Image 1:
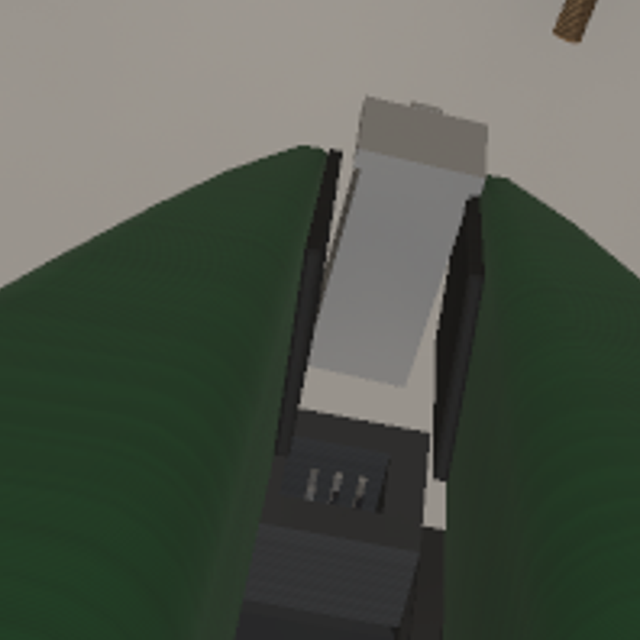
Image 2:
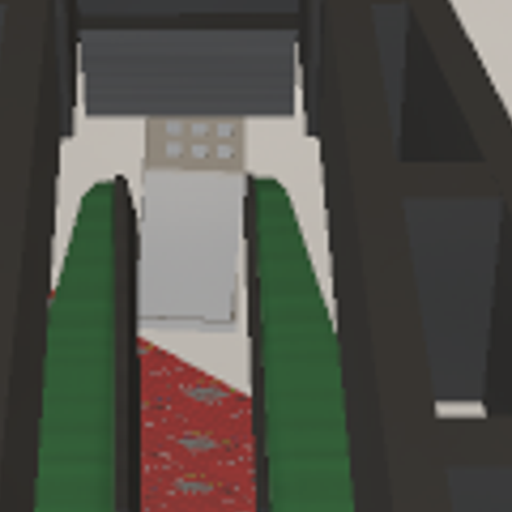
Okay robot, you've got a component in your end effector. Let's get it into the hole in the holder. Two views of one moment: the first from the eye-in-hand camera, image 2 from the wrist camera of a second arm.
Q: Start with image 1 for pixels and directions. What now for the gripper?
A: Swing the component's back end 3° to the left, pivoting on its tip. Move the component 0.7 mm to the right and 1.2 mm toward the viewer. Then push it straight in.

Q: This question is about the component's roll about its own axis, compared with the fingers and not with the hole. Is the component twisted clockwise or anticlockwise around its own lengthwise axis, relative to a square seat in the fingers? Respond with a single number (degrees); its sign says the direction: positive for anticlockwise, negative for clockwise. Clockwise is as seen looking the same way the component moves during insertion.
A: 1
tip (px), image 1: (357, 351)
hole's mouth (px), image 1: (336, 473)
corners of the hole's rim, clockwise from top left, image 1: (290, 435), (390, 453), (383, 513), (279, 494)
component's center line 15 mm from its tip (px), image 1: (394, 234)
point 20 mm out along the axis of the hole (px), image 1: (369, 329)
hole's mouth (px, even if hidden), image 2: (188, 42)
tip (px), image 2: (195, 139)
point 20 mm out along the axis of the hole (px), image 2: (190, 176)
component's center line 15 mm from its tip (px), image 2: (188, 231)
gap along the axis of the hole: 15.8 mm
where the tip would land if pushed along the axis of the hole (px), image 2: (194, 31)
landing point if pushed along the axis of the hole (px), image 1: (331, 463)

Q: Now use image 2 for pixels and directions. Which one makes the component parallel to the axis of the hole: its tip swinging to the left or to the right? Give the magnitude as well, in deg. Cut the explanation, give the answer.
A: 3° left

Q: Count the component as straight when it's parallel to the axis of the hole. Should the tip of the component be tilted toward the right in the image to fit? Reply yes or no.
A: no

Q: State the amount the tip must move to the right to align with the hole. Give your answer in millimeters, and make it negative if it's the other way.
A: -0.6
